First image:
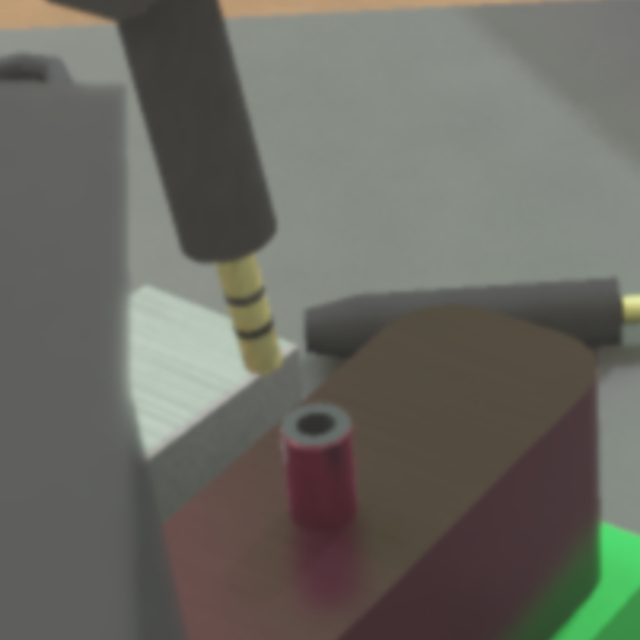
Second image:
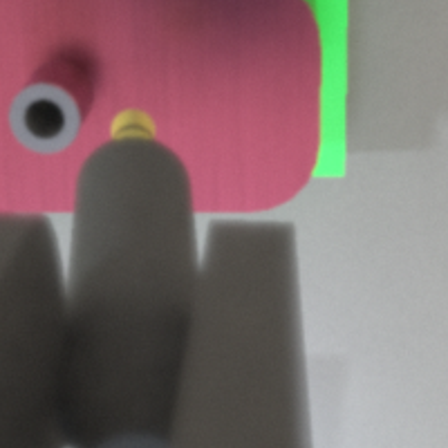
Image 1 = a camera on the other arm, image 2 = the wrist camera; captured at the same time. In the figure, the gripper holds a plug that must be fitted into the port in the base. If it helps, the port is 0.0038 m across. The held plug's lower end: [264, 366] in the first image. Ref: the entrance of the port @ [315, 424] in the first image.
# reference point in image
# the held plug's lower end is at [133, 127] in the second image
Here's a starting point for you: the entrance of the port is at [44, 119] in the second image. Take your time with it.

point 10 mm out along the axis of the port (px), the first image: [307, 335]
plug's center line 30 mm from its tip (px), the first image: [184, 73]
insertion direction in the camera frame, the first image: [0.11, 0.83, 0.55]
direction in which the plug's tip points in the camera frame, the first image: [0.24, 0.80, 0.55]
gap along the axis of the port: 13.2 mm
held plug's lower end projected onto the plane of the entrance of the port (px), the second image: [146, 92]
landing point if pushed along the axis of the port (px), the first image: [277, 486]
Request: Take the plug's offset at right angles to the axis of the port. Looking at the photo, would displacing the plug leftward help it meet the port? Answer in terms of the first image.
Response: No
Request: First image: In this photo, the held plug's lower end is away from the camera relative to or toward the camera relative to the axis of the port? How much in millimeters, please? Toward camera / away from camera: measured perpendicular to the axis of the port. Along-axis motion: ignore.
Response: toward, 8.9 mm
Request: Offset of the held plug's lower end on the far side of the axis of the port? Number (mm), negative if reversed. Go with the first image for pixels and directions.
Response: -8.9
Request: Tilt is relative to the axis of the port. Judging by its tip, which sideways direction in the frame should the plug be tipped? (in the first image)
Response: Left
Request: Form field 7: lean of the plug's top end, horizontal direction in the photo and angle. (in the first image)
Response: Left, 8°
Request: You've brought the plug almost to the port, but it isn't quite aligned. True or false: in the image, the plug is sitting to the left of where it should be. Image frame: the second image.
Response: False
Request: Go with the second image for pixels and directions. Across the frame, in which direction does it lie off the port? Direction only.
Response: right
